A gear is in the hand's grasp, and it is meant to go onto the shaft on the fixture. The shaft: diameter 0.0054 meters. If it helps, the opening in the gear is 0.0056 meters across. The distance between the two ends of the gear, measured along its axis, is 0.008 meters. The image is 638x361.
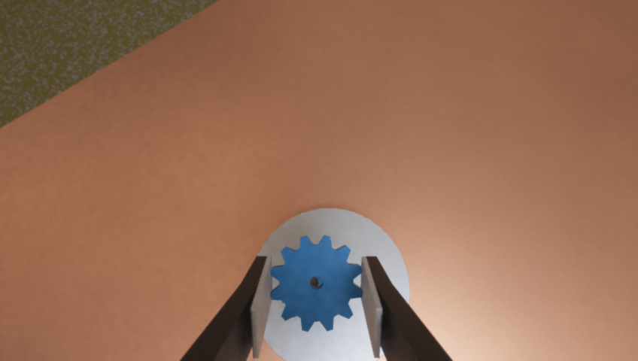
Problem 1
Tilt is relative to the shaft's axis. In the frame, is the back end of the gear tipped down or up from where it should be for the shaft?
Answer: down
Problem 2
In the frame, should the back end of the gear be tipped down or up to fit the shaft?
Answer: up
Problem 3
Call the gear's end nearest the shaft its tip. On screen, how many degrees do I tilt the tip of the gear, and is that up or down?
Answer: 12°, down
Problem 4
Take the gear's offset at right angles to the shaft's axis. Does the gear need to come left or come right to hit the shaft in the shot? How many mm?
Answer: Left, 1.8 mm
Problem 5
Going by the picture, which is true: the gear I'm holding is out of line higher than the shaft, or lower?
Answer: higher
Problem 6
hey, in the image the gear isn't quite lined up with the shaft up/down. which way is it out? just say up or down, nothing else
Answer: up
